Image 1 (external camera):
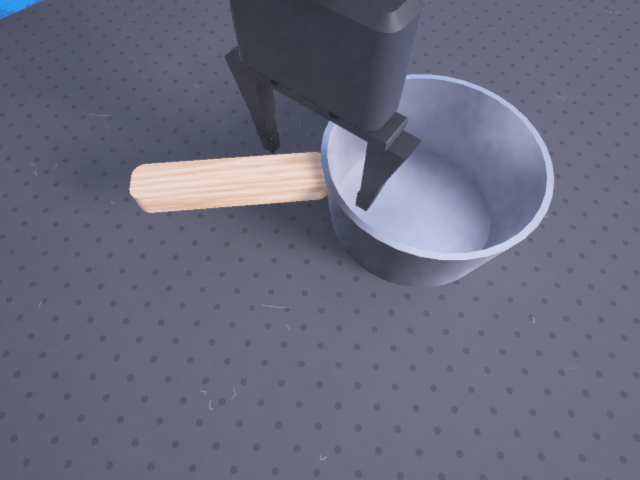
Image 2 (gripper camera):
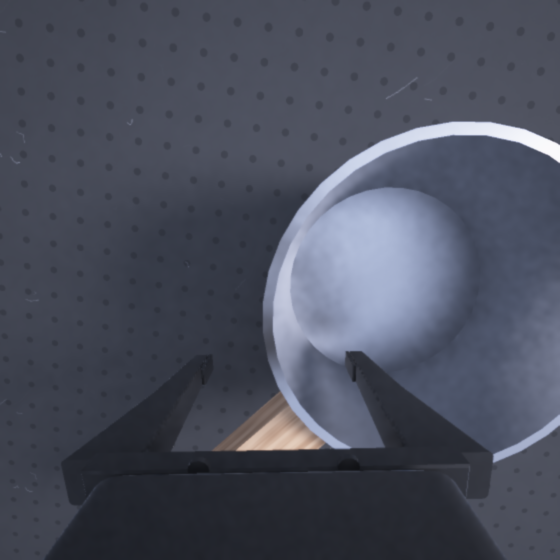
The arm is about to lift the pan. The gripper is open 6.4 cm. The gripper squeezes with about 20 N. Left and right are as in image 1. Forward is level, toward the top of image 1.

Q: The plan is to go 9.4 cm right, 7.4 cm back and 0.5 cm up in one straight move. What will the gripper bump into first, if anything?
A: The pan
